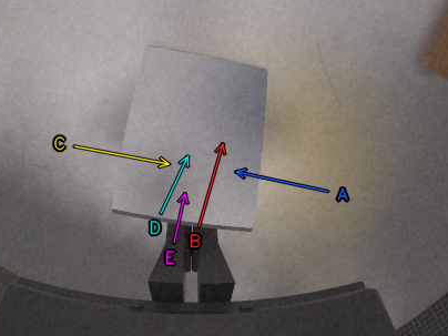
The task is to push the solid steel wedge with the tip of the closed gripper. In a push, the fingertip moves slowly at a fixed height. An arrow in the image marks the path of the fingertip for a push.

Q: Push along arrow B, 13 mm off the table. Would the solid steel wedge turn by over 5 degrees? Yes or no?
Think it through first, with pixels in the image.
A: The push goes from (199, 226) to (222, 144).
In the image, it goes mostly up.
The center of mass is at (192, 142).
The push's line passes right of the center of mass.
Pushing up, right of the center of mass, turns it counterclockwise.
Answer: Yes
